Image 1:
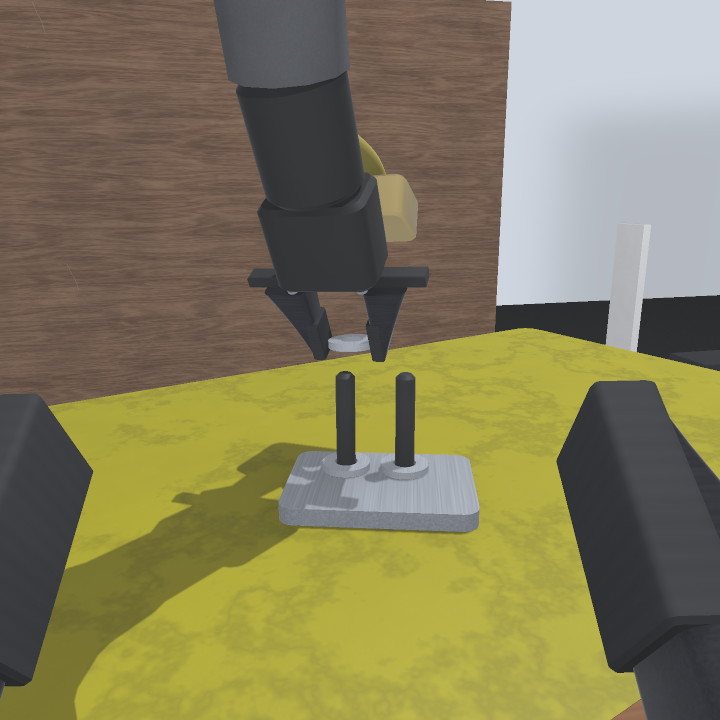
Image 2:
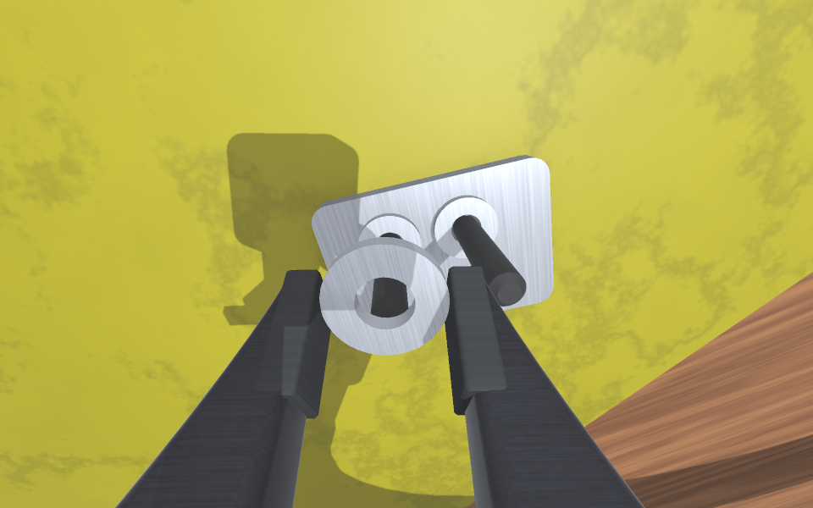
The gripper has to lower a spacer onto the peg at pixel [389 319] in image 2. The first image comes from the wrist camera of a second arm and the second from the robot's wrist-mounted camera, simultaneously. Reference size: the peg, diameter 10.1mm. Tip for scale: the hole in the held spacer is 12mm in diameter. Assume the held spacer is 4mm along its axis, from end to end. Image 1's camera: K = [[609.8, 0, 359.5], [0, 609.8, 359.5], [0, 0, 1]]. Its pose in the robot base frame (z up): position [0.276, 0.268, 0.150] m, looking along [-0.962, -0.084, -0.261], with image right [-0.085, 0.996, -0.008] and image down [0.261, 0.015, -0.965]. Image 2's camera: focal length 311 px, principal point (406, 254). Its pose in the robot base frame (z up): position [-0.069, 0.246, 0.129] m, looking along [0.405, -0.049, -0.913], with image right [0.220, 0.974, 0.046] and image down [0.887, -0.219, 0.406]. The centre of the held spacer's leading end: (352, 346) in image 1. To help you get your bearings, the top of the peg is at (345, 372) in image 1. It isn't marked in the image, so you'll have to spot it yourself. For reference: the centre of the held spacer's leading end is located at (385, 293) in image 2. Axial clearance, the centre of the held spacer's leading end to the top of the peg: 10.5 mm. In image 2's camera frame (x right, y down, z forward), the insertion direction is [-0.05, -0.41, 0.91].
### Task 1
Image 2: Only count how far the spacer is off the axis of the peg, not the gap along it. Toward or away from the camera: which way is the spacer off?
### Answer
Toward the camera
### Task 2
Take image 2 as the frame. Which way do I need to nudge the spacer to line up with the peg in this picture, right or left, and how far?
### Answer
Right, 1.0 mm
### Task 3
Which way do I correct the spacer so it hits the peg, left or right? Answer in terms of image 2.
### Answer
right
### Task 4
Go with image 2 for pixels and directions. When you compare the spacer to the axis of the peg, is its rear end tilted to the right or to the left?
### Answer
left
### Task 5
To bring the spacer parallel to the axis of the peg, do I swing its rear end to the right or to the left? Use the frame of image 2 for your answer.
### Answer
right
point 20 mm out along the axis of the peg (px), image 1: (344, 334)
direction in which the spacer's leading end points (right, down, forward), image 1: [0.04, 0.97, 0.25]
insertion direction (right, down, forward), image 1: [0.01, 0.97, 0.26]
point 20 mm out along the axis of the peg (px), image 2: (389, 379)
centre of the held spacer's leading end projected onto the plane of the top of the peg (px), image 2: (386, 270)
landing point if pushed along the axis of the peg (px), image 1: (352, 365)
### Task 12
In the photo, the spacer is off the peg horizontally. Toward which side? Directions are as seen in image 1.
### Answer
The right side
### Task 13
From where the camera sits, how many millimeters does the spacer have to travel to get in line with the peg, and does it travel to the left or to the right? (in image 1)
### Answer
4.1 mm, to the left
